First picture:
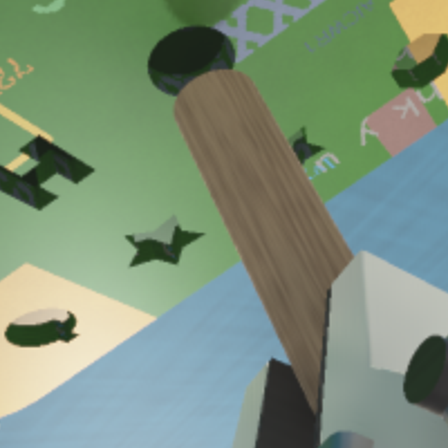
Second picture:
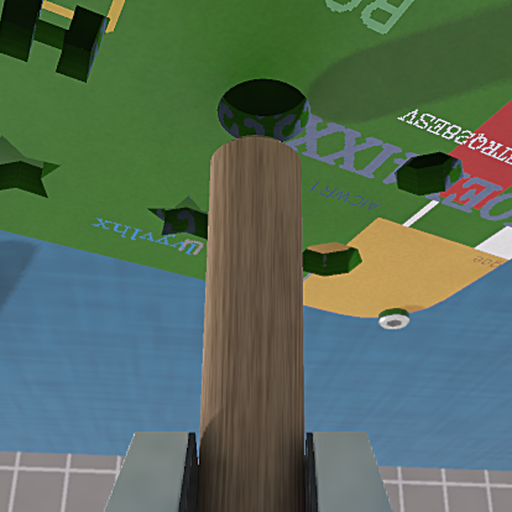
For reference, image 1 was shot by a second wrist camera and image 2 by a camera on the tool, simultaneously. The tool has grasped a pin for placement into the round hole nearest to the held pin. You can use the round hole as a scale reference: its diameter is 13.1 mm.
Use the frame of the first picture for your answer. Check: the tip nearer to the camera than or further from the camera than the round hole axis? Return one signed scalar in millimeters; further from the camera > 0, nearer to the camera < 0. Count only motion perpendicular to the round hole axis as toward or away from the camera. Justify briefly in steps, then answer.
The first picture: tip at (212, 97), round hole at (192, 62)
The second picture: tip at (256, 157), round hole at (263, 113)
Let g be the gap along the axis, d the offset away from the first picture's camera, and s the offset to the right in the first picture
s ≈ 0.6 mm
In the first picture it looks 5.5 mm out along the axis: 0.65 g + 0.76 d = 5.5
In the second picture it looks -1.0 mm across the axis (right is positive): -0.7 d + 0.71 s = -1.0
Solving: g = 6.1 mm, d = 2.0 mm
=> 2.0
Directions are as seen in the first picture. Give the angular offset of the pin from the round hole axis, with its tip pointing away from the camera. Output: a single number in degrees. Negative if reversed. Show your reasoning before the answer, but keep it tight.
If it were straight, the pin would be seen about 44° from end-on
It's seen about 46° from end-on
Its tail end leans 46 - 44 = 2° further from the camera, so its tip points nearer to the camera
=> -2
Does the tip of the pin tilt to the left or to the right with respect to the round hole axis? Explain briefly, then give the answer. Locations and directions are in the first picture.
Tip at (212, 97)
30 mm back along its center line: (295, 255)
If it were straight, that would be at (284, 254)
The difference has a component of 9.6 px to the right
At about 8.1 px/mm, that's 9.6 / 8.1 = 1.2 mm
Its tail end leans asin(1.2 / 30) = 2° that way, so its tip points to the left
=> left
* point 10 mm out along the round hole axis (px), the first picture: (212, 107)
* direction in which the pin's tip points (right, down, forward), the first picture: [-0.46, -0.74, 0.49]
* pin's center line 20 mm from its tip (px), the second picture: (254, 287)
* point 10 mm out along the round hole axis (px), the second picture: (263, 171)
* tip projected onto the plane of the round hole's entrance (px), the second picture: (256, 123)
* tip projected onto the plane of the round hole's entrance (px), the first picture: (200, 71)
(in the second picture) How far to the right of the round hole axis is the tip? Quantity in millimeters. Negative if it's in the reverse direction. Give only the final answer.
-1.0
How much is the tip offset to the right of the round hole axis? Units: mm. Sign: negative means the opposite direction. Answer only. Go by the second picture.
-1.0
